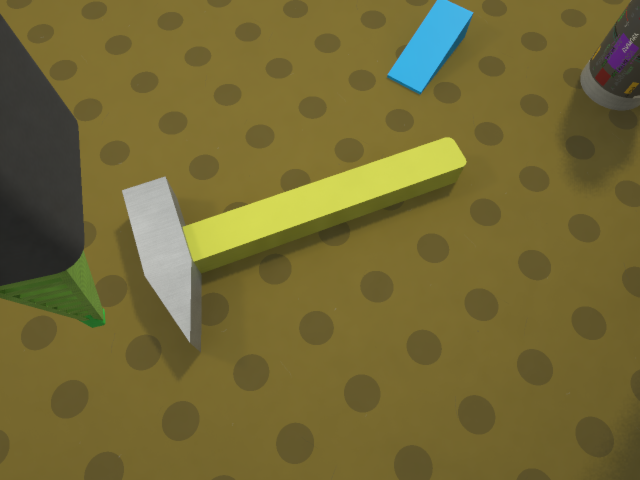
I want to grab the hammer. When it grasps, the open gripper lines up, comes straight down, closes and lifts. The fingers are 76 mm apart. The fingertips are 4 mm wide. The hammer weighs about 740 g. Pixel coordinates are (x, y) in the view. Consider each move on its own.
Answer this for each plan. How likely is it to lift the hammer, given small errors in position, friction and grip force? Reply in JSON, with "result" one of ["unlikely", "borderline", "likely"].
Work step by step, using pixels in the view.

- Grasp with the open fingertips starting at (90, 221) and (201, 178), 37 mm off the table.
Way in: clear.
Between the pads: nothing. They close 7 mm short of it.
Answer: {"result": "unlikely"}

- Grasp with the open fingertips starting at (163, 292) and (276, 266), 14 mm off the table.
Way in: a finger hits the hammer at (154, 280).
Answer: {"result": "unlikely"}
